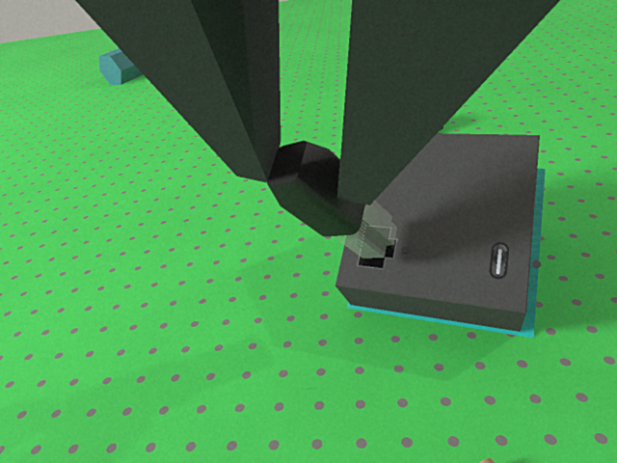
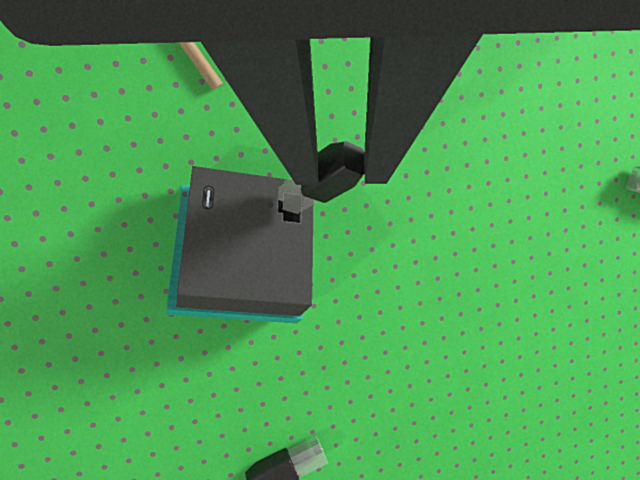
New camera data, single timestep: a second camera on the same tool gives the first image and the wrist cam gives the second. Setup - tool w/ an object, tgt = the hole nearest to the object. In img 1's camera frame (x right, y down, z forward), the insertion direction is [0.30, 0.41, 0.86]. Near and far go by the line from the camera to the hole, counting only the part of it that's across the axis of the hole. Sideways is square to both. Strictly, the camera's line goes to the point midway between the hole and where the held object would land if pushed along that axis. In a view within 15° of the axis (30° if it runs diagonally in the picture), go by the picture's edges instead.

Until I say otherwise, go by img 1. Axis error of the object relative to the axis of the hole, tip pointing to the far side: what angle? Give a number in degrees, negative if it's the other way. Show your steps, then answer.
Tip at [377, 237]
30 mm back along its center line: [306, 179]
If it were straight, that would be at [351, 179]
The difference has a component of 23.9 px to the far side
At about 3.88 px/mm, that's 23.9 / 3.88 = 6.2 mm
Its back end leans asin(6.2 / 30) = 12° that way, so its tip points to the near side
So: -12
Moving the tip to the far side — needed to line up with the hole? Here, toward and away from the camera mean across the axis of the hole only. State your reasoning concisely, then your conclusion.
Img 1: tip at [377, 237], hole at [374, 246]
Img 2: tip at [290, 197], hole at [292, 208]
Let g be the gap along the axis, d the offset away from img 1's camera, and s the offset to the right in img 1
s ≈ 1.9 mm
In img 1 it looks 1.8 mm out along the axis: 0.43 g + 0.9 d - 0.01 s = 1.8
In img 2 it looks 3.1 mm out along the axis: 0.47 g - 0.48 d - 0.74 s = 3.1
Solving: g = 7.8 mm, d = -1.7 mm
So: Yes
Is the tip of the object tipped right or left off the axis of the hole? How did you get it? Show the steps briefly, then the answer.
Tip at [377, 237]
30 mm back along its center line: [306, 179]
If it were straight, that would be at [351, 179]
The difference has a component of 41.8 px left
At about 4.72 px/mm, that's 41.8 / 4.72 = 8.9 mm
Its back end leans asin(8.9 / 30) = 17° that way, so its tip points right
So: Right
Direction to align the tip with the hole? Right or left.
Left
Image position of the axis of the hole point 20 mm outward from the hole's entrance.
[359, 214]
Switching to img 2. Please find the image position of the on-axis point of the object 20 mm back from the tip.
[322, 177]
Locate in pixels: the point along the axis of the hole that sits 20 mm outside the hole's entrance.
[304, 185]
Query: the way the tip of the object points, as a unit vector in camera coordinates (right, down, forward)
[-0.60, 0.28, 0.75]
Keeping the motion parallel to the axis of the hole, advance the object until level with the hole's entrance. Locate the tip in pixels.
[285, 206]
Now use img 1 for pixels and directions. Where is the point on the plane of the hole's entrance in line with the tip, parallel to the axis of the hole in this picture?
[383, 249]
